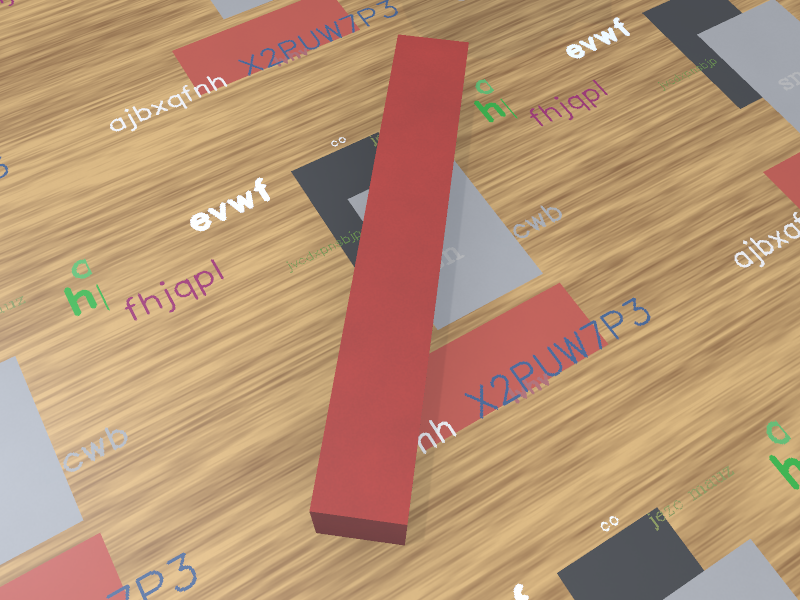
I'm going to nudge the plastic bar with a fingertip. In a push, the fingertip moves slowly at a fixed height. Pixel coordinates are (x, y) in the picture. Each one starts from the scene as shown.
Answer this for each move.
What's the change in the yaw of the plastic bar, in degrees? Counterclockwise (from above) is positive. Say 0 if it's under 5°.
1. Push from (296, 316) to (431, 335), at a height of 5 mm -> 26
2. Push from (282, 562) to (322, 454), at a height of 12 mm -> 0
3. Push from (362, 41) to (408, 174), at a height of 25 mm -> -15
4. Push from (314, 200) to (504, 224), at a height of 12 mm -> -36
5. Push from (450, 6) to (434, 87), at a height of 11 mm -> 0
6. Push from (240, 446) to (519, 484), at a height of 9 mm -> 36
